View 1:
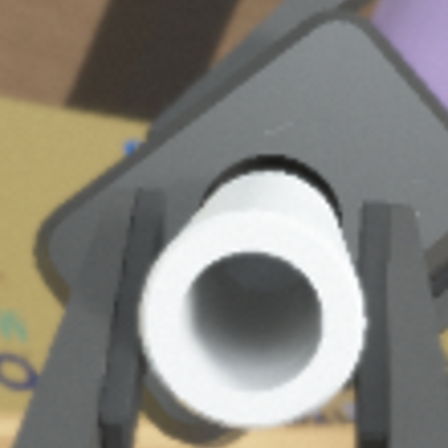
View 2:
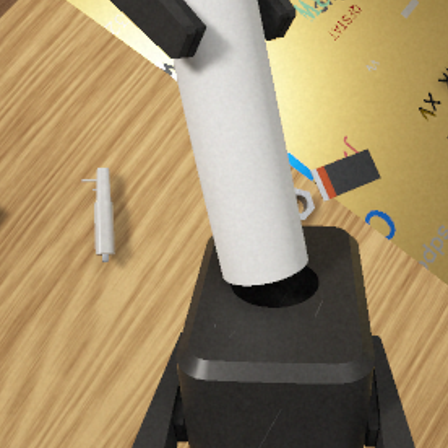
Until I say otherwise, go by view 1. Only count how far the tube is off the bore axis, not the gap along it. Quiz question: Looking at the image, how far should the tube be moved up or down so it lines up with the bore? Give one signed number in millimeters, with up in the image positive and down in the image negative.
+2.9 mm
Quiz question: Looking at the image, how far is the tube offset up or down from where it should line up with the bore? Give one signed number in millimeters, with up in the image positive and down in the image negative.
-2.9 mm
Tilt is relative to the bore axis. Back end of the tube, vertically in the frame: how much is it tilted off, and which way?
14.7°, down
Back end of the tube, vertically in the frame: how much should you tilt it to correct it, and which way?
14.7°, up
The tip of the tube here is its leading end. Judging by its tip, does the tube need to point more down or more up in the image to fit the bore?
down
